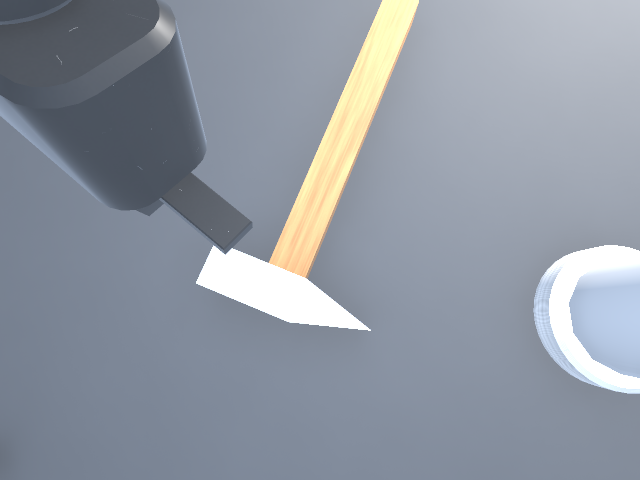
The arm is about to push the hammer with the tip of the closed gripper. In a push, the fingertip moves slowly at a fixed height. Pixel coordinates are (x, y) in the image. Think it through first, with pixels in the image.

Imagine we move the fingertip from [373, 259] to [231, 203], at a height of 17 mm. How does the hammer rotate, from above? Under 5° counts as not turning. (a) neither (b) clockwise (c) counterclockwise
Center of mass: [283, 269]
Looking along the push, its line passes 27 mm right of the center of mass.
Pushing on the right turns it counterclockwise.
Answer: c
